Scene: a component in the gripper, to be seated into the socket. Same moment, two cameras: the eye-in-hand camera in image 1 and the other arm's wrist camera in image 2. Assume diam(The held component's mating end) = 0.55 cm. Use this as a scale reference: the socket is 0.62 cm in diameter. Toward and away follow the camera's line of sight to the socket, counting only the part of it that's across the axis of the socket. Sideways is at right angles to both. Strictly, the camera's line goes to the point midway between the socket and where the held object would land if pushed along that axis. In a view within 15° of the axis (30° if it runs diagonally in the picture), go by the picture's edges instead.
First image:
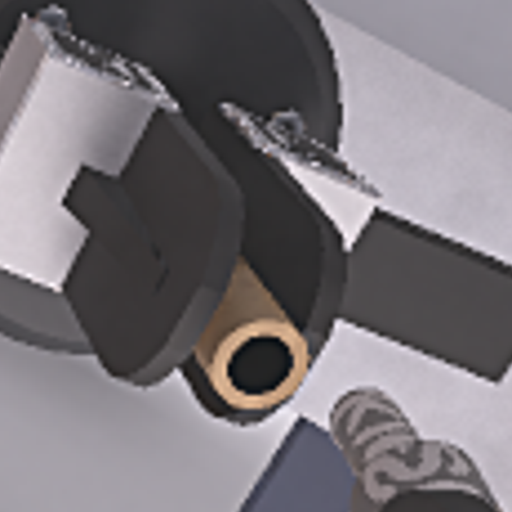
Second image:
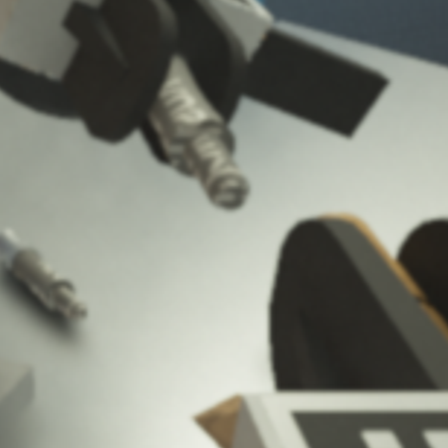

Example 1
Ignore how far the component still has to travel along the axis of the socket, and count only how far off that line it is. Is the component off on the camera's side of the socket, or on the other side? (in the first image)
the camera's side
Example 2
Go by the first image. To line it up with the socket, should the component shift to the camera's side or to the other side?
the other side
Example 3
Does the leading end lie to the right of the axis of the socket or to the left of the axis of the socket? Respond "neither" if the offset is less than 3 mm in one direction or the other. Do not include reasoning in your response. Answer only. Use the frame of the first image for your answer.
Right
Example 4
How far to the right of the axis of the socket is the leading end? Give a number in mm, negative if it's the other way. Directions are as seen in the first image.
+4
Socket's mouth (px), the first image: (260, 365)
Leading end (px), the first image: (357, 409)
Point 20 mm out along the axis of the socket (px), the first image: (329, 468)
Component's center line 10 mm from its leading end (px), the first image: (397, 471)
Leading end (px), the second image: (233, 198)
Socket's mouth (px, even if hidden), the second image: (329, 249)
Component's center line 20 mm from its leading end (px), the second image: (190, 130)
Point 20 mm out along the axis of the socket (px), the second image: (270, 164)
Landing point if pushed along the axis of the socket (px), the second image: (292, 300)
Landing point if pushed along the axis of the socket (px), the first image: (270, 295)
